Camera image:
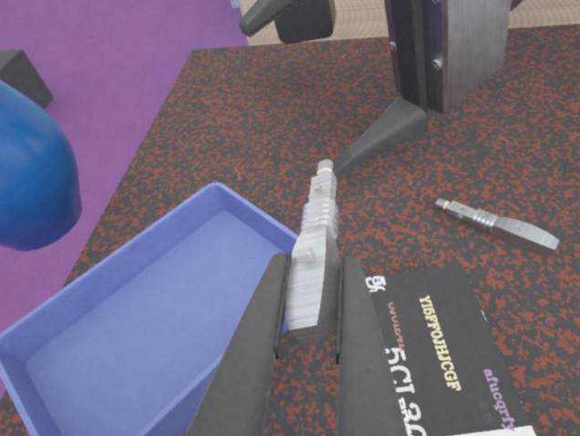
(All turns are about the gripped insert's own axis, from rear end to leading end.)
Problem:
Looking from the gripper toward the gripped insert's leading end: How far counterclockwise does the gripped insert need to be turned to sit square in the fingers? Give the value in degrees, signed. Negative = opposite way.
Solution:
-26
